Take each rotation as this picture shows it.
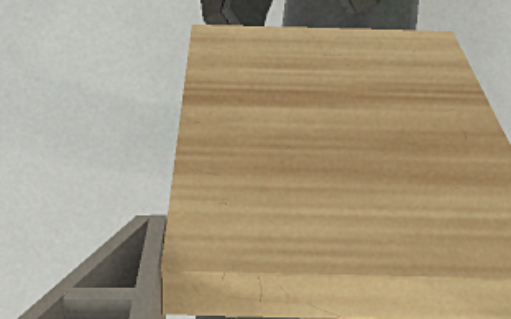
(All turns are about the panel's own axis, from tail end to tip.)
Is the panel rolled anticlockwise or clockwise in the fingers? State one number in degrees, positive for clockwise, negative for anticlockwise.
+2
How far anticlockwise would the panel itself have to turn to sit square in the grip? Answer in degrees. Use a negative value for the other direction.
+2
